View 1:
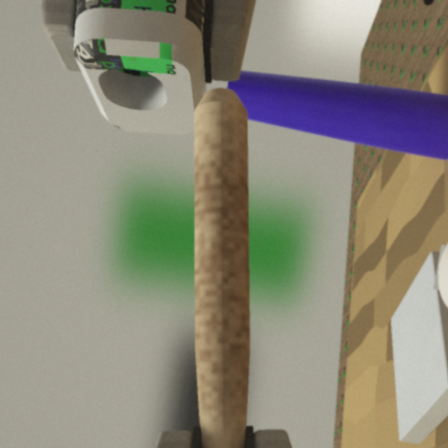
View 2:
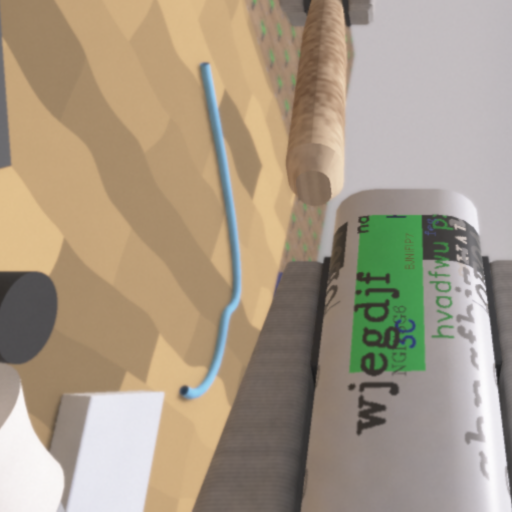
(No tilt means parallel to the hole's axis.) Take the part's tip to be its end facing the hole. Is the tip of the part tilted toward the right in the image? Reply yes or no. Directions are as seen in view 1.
no
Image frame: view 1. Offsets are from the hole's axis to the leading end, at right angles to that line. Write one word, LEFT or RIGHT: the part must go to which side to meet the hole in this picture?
LEFT
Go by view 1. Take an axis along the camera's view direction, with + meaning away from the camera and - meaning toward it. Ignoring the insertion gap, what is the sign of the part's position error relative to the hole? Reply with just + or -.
-
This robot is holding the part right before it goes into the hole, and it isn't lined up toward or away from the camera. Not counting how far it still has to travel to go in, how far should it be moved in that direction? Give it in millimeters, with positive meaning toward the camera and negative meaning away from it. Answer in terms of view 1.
-10.9 mm
